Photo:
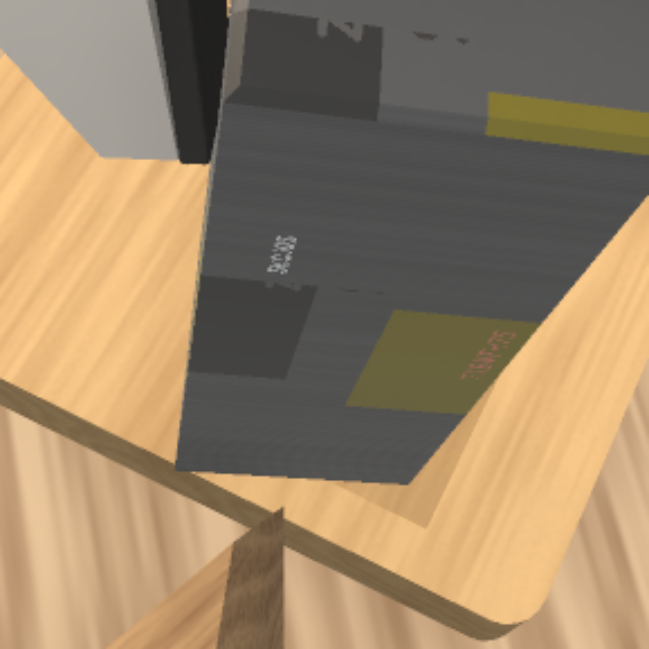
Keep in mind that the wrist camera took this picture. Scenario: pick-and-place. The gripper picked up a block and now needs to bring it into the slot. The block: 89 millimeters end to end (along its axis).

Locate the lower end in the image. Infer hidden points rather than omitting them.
[301, 368]

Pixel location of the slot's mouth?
[375, 380]

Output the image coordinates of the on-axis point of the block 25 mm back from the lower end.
[328, 295]

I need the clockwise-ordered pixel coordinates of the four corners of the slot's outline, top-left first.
[328, 242], [519, 334], [426, 529], [223, 429]

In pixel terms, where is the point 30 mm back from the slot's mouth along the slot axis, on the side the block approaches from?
[388, 310]

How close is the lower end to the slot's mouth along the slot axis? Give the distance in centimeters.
2.00 cm

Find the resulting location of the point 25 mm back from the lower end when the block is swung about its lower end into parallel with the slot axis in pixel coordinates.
[300, 300]

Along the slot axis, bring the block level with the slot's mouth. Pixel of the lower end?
[301, 410]

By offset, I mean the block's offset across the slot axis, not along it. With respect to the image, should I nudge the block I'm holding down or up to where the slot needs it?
up

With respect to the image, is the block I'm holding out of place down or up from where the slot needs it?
down

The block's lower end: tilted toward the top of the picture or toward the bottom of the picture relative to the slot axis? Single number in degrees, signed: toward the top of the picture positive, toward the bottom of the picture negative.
-2

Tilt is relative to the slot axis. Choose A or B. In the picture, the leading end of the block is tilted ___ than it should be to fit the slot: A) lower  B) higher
A

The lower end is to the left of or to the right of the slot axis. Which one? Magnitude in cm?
left, 0.97 cm

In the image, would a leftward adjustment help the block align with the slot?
No

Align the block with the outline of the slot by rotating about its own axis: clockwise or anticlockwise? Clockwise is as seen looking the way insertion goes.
clockwise

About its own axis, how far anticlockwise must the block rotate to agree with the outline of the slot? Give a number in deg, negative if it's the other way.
-24
